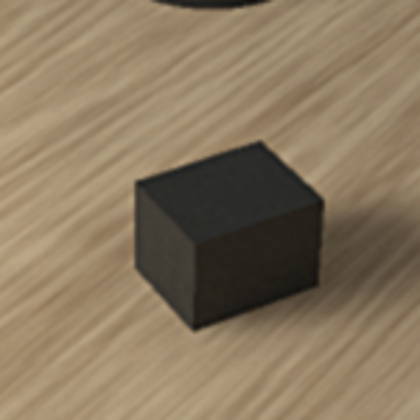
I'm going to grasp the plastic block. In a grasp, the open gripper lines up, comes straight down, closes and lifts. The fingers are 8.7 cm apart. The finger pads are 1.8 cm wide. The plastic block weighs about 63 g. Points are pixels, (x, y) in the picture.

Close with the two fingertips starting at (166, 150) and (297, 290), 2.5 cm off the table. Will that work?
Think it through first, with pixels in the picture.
Way in: clear.
The fingers overlap it by 1.1 cm from their tips.
Width at the pads: 3.9 cm
Once gripped, the pads press on it head-on.
Weight: about 63 g
Center of mass: (227, 234), 0.0 cm horizontally from the middle of where it's gripped
The pads can hold that.
Answer: Yes
